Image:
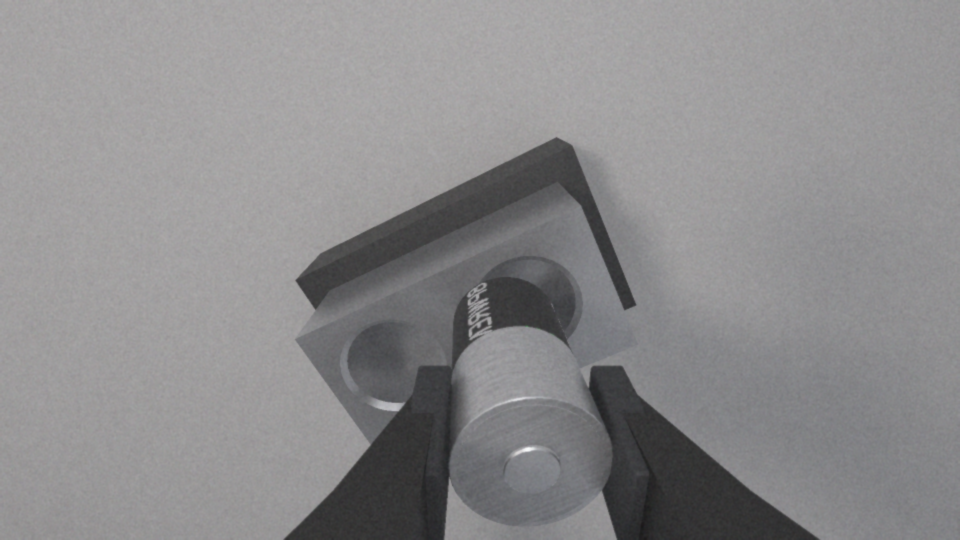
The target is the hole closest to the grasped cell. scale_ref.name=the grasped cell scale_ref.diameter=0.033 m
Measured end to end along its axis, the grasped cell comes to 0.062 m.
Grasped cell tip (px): [504, 324]
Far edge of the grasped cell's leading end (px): [513, 366]
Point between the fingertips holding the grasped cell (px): [519, 400]
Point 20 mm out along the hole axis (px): [534, 337]
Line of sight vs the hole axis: 27°
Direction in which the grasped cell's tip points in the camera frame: [-0.04, -0.36, 0.93]
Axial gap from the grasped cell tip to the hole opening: 8.1 mm
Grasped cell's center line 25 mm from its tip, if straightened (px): [510, 367]
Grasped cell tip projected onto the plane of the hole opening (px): [502, 312]
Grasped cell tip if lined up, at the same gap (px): [530, 319]
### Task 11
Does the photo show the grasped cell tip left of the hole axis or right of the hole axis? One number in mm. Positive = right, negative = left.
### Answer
-8.4
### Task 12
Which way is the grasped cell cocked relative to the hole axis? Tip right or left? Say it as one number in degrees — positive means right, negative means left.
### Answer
-1
